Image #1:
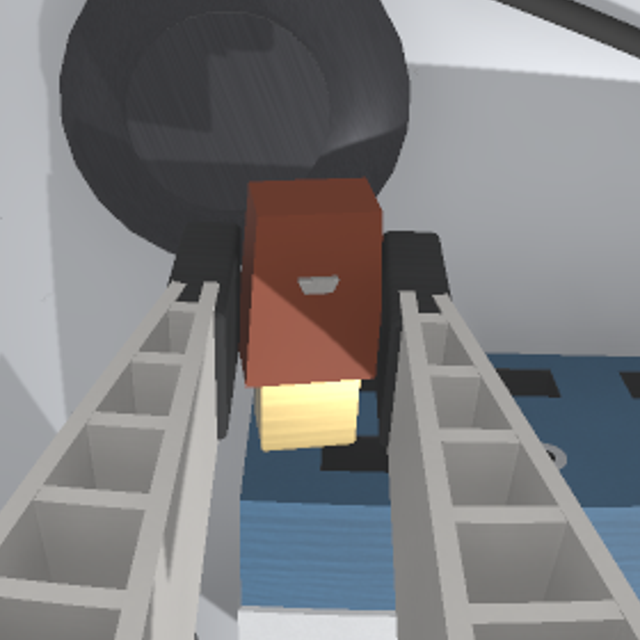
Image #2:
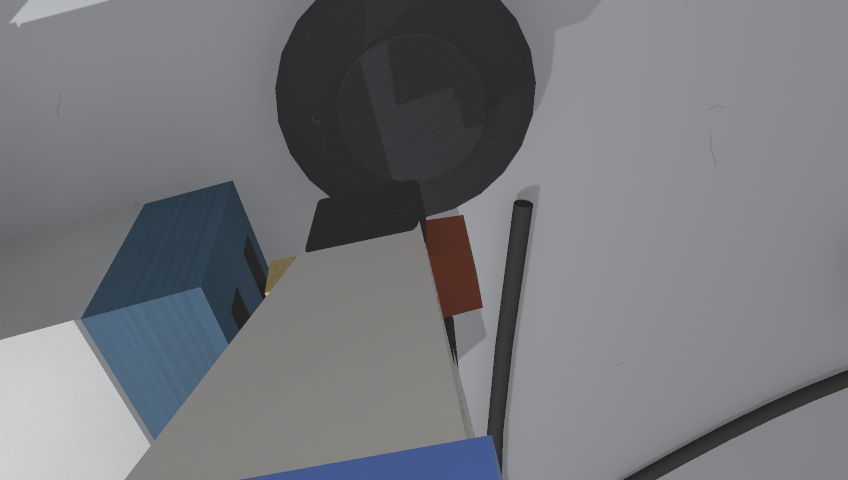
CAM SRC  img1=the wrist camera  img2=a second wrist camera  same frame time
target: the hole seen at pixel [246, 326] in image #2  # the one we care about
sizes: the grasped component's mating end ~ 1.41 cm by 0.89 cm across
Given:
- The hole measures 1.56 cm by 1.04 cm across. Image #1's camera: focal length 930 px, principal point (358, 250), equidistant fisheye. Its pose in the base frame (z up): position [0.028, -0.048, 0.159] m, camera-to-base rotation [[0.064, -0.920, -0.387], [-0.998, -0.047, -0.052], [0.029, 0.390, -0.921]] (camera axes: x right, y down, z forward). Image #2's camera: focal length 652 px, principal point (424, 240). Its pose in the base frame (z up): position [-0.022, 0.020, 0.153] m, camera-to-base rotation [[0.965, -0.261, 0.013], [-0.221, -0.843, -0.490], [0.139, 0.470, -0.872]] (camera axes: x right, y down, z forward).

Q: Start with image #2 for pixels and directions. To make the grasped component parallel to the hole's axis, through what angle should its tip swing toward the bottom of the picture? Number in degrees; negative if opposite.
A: +4
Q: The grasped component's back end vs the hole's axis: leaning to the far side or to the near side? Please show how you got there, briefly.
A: If it were straight, the grasped component would be seen about 77° from end-on
It's seen about 71° from end-on
Its back end leans 77 - 71 = 6° to the near side, so its tip points to the far side
Answer: Near side
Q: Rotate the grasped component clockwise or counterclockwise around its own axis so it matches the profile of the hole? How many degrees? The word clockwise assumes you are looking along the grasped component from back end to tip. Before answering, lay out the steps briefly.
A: Across its tip, its midline runs from (267, 278) to (291, 322)
Matched to the hole, that would run from (268, 274) to (290, 327)
So it's rolled about 11° counterclockwise
Answer: 11° clockwise
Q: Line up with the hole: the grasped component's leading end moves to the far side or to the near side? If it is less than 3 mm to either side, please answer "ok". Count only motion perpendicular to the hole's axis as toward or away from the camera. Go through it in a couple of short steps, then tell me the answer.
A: Image #2: tip at (279, 301), hole at (246, 326)
Image #1: tip at (303, 429), hole at (367, 453)
Let g be the gap along the axis, d the offset away from image #2's camera, and s the offset downward in image #2
s ≈ -3.5 mm
In image #2 it looks 7.4 mm out along the axis: 0.96 g + 0.27 d = 7.4
In image #1 it looks -10.1 mm across the axis (right is positive): 0.45 d + 0.89 s = -10.1
Solving: g = 12.1 mm, d = -15.5 mm
Answer: Far side
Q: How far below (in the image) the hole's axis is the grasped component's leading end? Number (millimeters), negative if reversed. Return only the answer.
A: -3.5
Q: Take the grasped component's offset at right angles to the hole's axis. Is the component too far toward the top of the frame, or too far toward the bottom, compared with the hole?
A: Too far toward the top
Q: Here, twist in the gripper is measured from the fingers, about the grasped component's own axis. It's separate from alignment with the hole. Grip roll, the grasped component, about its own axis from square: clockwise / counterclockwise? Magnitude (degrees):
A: 11° counterclockwise
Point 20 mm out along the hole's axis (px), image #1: (376, 351)
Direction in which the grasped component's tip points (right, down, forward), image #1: [-0.07, 0.87, 0.50]
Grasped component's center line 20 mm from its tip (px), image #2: (375, 281)
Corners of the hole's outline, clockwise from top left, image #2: (236, 286), (260, 339), (256, 367), (231, 312)
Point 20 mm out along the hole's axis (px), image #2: (332, 303)
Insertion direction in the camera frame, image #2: [-0.97, 0.26, -0.01]
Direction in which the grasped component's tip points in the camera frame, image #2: [-0.97, 0.20, 0.09]
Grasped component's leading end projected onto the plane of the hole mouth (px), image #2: (221, 316)
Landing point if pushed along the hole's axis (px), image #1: (301, 490)
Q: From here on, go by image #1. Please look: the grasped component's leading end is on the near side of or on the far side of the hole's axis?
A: Near side
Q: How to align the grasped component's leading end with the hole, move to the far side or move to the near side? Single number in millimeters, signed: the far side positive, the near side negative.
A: +11.7
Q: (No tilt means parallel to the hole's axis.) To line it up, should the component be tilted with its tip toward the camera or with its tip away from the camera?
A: Tilt it 7° with its tip toward the camera.
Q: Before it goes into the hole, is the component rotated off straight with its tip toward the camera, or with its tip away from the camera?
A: It's rotated with its tip away from the camera.
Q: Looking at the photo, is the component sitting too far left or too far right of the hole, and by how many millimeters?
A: Too far left, 10.5 mm
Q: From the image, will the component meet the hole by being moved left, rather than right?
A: No
